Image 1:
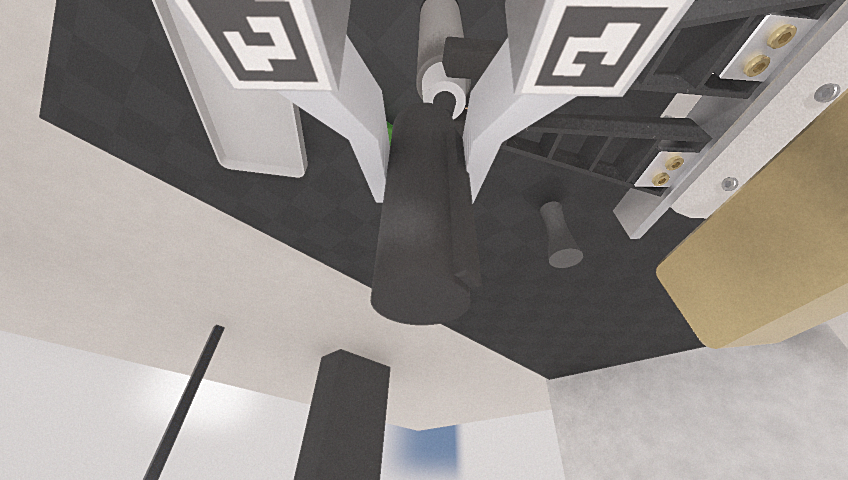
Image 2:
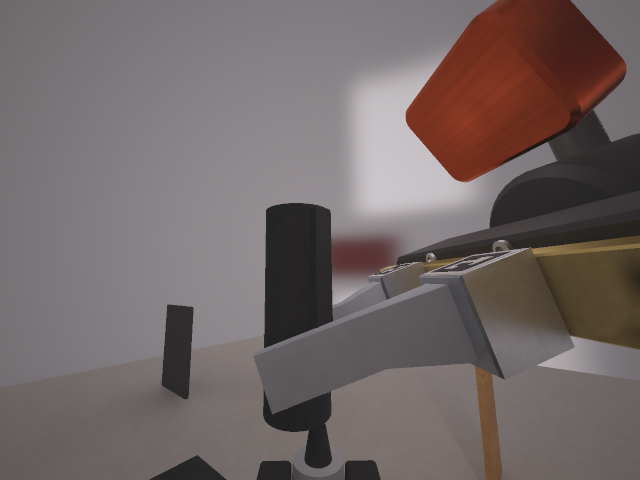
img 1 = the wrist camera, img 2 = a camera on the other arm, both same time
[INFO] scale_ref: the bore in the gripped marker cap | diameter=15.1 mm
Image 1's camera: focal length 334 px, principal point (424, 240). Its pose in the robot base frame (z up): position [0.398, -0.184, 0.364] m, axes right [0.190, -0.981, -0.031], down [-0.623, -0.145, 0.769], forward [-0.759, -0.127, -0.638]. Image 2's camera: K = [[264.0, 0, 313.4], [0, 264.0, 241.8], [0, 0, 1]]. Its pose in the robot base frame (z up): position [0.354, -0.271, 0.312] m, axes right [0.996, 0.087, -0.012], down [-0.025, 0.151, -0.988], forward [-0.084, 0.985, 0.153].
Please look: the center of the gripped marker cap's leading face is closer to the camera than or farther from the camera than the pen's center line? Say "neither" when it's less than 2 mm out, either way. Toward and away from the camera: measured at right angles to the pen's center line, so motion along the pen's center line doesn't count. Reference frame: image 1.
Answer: Farther

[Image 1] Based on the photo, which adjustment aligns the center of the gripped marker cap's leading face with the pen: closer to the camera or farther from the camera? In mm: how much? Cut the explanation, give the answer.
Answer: 5 mm closer
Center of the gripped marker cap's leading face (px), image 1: (424, 131)
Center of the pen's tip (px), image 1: (445, 115)
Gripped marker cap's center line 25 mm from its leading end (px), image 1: (422, 187)
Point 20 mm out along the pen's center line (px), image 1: (447, 158)
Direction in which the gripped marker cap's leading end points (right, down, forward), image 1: [0.01, -0.77, 0.64]
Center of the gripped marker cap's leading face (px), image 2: (297, 413)
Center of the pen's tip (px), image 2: (317, 425)
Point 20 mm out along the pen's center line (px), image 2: (316, 344)
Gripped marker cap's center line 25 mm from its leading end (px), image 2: (297, 320)
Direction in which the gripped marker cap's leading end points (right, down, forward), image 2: [0.01, 0.99, -0.13]
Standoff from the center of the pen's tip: 1 mm
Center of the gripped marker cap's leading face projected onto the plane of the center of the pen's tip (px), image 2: (297, 415)
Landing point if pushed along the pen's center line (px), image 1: (424, 130)
